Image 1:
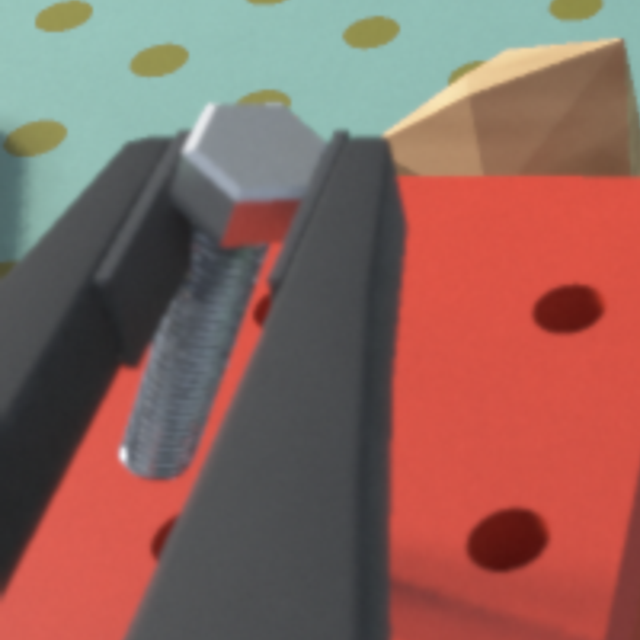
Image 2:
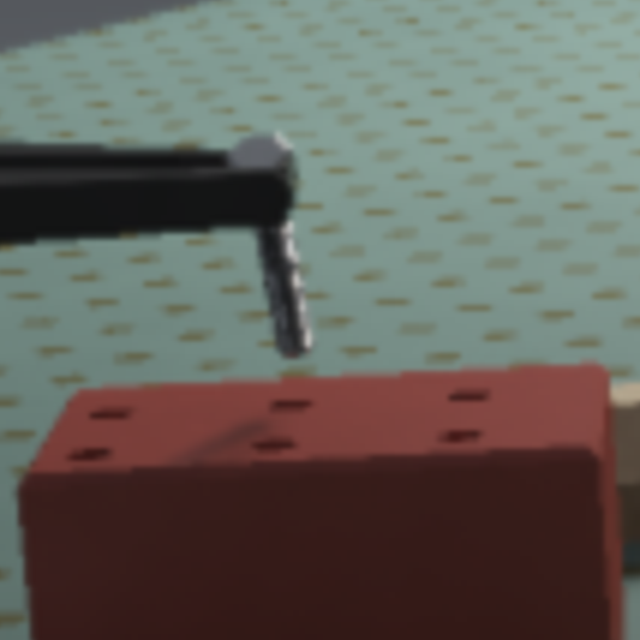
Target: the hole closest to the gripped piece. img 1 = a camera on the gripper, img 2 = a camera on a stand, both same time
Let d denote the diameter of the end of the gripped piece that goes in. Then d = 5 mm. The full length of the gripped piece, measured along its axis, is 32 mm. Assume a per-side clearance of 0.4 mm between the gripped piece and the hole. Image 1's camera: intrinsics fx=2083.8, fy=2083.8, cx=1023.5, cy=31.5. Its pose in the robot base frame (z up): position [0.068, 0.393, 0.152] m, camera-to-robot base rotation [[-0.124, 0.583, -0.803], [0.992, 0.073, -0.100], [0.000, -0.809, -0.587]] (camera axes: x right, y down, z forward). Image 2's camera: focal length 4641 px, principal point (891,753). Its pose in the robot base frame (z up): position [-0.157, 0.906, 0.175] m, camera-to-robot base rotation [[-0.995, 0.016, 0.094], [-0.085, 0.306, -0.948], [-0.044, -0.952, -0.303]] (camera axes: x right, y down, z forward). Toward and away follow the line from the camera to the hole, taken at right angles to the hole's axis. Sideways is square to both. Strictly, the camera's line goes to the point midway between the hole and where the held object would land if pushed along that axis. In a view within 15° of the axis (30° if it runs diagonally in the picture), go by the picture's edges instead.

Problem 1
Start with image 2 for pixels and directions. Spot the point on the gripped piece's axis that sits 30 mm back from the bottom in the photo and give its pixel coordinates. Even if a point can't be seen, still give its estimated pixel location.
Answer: (259,161)
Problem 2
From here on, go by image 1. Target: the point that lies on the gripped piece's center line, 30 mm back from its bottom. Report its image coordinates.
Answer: (255,162)
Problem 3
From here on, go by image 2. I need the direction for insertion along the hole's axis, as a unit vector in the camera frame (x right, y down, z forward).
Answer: [0.04, 0.95, 0.30]
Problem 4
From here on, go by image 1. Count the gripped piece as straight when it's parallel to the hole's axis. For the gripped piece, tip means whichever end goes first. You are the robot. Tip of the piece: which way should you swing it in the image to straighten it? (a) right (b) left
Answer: a
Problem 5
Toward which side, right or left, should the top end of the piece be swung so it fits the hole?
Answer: left
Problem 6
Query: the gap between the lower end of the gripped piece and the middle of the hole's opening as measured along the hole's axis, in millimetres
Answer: 7.4 mm
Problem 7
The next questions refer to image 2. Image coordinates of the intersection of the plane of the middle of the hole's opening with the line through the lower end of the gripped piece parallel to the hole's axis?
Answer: (300,402)
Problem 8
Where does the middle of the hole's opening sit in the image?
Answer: (290,405)
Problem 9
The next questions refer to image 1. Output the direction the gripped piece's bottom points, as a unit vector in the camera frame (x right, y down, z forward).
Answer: [-0.43, 0.71, 0.56]
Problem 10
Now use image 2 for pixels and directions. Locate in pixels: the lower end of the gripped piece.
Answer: (295,347)
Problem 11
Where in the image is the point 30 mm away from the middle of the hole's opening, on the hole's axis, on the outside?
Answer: (271,178)
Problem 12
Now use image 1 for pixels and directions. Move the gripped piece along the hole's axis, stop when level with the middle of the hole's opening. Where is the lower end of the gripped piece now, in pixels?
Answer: (182,525)
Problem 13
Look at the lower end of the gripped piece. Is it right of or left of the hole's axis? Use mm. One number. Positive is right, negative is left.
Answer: -0.5
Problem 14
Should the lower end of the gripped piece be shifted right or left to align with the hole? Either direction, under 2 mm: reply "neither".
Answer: neither
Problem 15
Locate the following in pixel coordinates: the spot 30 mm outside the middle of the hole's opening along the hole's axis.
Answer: (81,215)
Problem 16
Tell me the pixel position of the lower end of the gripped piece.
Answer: (157,454)
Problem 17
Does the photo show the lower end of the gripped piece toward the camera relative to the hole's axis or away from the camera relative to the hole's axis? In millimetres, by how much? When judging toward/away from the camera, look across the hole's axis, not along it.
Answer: Away, 1.6 mm
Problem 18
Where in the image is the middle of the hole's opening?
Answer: (194,537)
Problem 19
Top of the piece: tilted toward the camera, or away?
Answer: Toward
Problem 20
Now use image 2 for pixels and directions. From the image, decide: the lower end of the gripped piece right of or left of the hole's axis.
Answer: Right
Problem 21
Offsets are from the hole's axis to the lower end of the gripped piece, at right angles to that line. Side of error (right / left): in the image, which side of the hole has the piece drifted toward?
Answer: Right
